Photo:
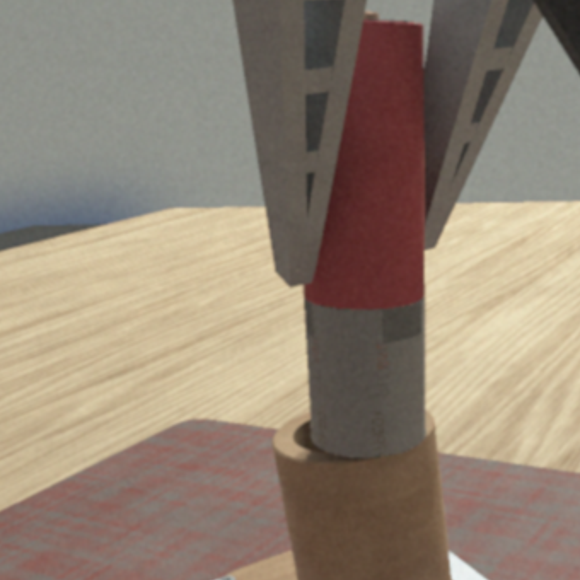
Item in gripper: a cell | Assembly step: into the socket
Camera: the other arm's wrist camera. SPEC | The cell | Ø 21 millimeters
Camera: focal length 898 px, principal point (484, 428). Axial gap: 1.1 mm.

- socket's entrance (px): (353, 428)
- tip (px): (369, 436)
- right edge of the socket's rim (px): (413, 419)
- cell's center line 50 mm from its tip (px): (360, 154)
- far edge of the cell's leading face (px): (365, 415)
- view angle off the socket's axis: 69 degrees
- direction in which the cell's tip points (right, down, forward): [-0.02, 0.93, 0.38]
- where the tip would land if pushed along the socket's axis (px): (369, 441)
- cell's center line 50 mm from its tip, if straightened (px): (329, 155)
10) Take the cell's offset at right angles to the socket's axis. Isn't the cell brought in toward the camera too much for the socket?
Yes
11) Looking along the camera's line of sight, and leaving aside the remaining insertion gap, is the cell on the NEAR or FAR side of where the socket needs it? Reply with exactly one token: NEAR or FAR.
NEAR
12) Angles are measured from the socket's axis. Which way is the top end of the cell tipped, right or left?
It's tipped right.
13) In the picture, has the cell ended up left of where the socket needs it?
No
